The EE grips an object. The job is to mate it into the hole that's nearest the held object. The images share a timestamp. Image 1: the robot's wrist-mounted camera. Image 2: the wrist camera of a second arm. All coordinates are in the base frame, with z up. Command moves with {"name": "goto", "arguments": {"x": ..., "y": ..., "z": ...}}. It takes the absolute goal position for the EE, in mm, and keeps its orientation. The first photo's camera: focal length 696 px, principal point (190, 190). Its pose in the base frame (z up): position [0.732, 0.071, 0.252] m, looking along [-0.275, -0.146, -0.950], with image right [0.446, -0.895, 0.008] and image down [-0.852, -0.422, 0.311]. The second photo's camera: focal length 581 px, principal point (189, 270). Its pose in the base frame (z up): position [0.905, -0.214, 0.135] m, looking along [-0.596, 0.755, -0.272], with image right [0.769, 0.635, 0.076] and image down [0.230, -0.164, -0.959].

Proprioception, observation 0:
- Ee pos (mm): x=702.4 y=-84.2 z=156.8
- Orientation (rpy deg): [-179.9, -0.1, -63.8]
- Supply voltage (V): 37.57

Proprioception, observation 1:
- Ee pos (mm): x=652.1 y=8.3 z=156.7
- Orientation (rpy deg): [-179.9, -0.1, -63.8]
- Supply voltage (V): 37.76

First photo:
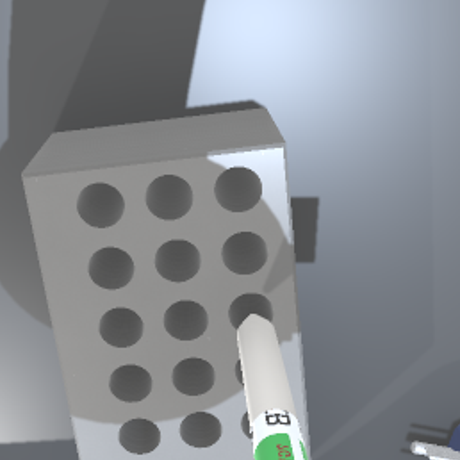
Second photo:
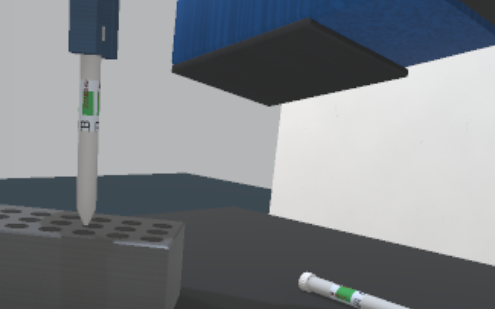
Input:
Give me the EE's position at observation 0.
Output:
x=702.4 y=-84.2 z=156.8
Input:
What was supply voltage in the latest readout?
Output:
37.76 V
